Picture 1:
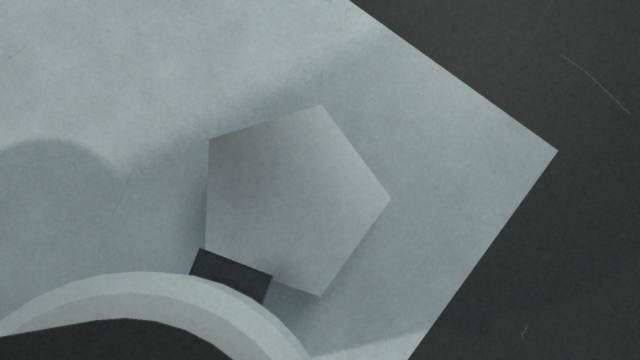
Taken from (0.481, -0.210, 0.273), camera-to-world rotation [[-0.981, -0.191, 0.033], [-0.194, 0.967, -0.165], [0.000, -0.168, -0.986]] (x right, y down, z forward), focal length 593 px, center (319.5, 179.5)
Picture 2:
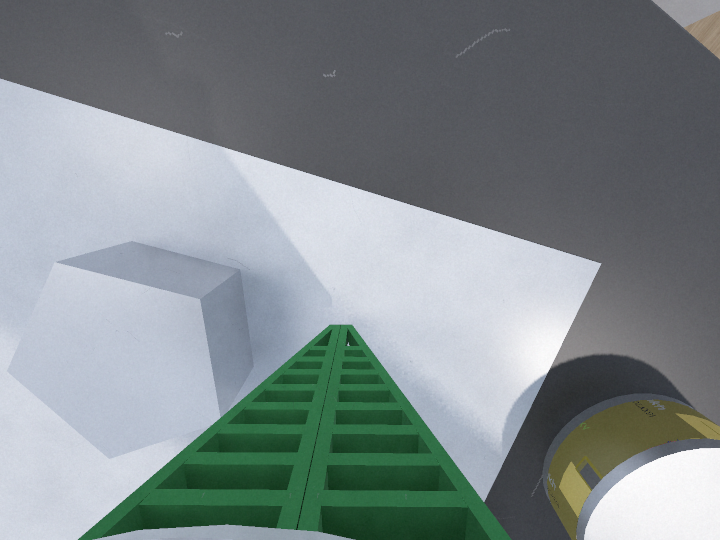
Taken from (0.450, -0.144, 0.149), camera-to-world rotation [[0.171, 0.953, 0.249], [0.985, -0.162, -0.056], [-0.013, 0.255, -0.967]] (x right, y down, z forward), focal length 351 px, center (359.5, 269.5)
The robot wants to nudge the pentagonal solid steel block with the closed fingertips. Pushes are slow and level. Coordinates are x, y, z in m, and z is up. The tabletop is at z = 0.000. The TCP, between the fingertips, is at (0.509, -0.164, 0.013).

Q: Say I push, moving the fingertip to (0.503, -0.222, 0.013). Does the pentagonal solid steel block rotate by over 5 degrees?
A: No
